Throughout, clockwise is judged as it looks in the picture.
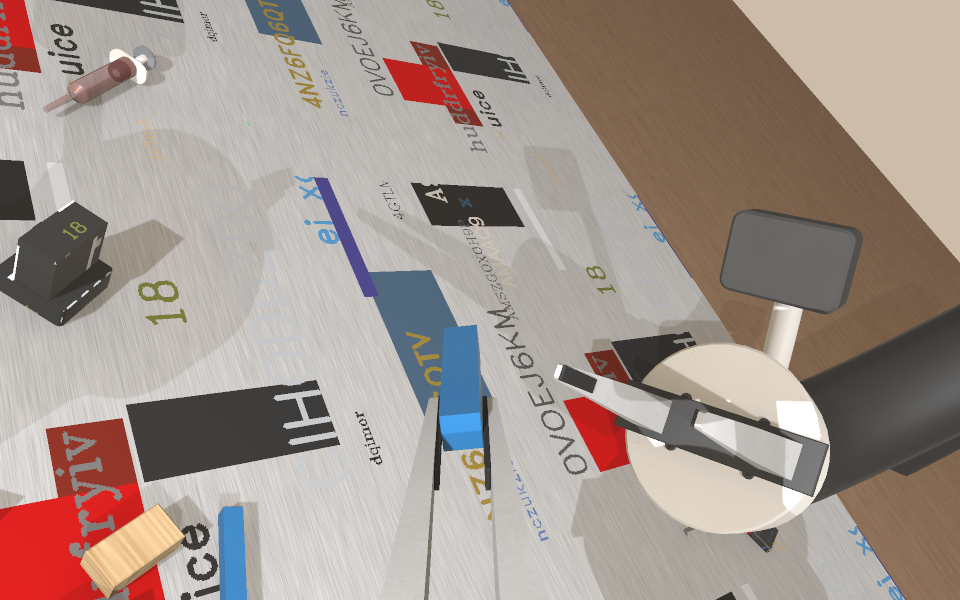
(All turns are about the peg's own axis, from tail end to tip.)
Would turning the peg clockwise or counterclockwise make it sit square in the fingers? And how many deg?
Clockwise, 6.3°
